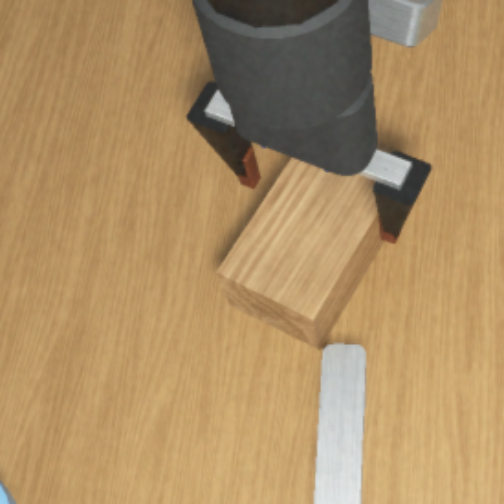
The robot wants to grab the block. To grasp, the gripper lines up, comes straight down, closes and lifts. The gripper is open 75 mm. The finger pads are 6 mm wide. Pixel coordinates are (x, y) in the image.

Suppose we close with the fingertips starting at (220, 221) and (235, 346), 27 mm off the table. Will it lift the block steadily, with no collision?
No.
